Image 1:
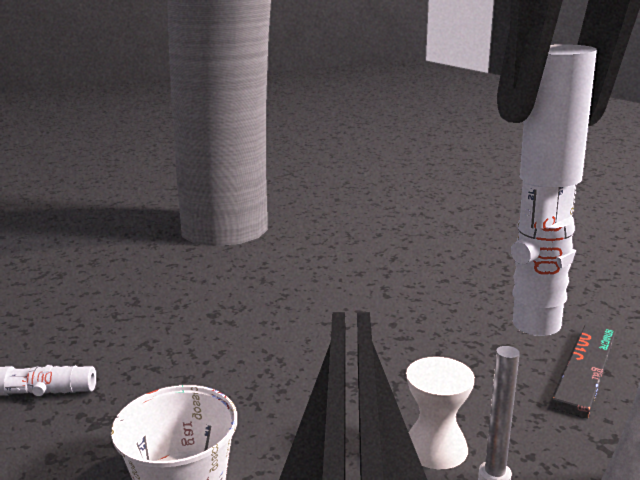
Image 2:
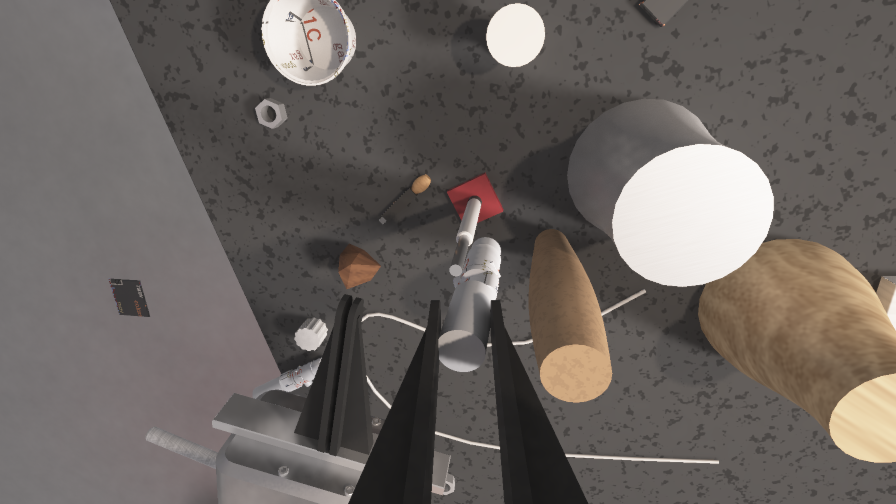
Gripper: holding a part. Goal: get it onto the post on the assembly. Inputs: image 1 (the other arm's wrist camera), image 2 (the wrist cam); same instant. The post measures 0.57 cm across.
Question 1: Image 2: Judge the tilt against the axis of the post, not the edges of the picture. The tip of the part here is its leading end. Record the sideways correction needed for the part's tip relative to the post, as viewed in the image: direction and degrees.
Left, 2°

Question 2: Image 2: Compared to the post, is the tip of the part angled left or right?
Right.

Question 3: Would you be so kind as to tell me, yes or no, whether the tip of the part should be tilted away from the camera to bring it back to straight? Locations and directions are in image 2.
Yes

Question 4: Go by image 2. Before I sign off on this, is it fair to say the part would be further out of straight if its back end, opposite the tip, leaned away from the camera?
Yes

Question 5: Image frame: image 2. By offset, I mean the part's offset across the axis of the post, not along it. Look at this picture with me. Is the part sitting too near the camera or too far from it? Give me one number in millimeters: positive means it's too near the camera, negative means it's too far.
+13 mm

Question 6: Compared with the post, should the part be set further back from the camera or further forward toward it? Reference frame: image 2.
Further back
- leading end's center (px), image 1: (536,324)
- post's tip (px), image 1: (508,351)
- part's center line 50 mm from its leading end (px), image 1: (553,146)
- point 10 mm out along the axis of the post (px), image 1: (511,317)
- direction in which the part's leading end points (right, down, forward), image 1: [0.05, 0.91, 0.41]
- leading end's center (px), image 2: (486,250)
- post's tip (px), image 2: (455,270)
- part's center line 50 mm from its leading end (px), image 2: (470,310)
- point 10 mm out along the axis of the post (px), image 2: (452,280)
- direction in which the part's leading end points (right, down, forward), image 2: [0.18, -0.40, 0.90]
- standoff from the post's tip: 0.1 cm
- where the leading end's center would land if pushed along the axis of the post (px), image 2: (486,249)
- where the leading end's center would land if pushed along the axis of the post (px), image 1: (536,326)
